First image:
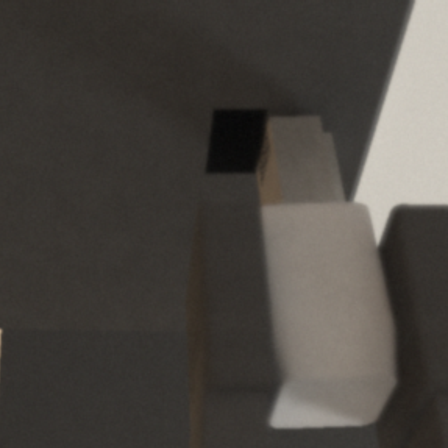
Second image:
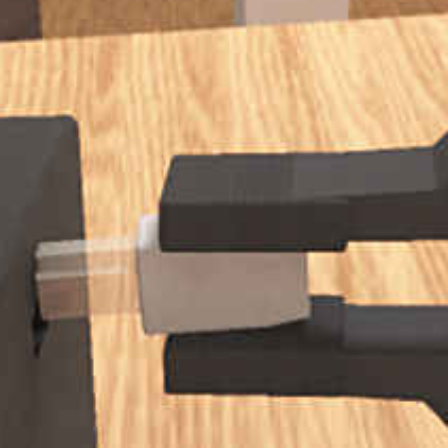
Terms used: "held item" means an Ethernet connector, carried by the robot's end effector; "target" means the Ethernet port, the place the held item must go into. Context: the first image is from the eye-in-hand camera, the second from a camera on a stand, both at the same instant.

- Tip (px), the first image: (286, 145)
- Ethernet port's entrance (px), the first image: (235, 142)
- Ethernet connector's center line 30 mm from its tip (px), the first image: (319, 334)
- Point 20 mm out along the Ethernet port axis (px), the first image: (244, 256)
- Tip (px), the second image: (41, 283)
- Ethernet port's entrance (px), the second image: (40, 323)
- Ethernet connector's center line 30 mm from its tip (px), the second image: (242, 267)
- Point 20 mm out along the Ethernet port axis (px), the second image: (170, 325)
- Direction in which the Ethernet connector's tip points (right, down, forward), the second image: [-0.98, 0.06, 0.20]
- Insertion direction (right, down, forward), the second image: [-0.97, -0.03, 0.24]
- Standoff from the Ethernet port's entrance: 0.7 mm
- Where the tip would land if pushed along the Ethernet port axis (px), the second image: (36, 283)
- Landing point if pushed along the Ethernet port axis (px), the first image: (286, 141)
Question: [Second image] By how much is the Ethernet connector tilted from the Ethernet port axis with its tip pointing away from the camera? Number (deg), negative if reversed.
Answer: -2
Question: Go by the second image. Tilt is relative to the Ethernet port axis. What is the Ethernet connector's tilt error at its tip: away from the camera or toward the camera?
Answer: The tip is off by 2° toward the camera.
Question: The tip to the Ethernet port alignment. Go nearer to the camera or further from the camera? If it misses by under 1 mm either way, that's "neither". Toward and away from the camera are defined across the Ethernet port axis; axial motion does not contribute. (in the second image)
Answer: Further
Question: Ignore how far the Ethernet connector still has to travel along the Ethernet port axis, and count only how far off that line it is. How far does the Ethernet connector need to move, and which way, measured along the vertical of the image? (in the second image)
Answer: 6.1 mm toward the bottom
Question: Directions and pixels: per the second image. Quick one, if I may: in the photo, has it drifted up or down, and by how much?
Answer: Up, 6.1 mm
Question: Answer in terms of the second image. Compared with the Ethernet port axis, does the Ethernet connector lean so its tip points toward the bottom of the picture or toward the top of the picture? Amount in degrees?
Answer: Down, 5 deg
